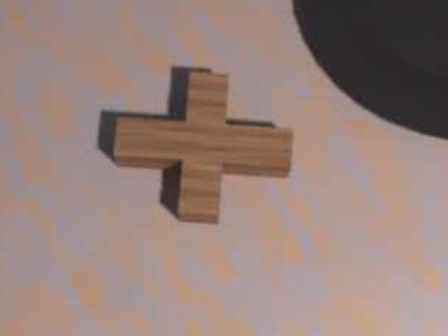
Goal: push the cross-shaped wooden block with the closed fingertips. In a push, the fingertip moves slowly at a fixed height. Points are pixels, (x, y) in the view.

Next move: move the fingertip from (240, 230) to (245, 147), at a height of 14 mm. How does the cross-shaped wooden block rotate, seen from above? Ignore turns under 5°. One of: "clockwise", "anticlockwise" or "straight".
anticlockwise
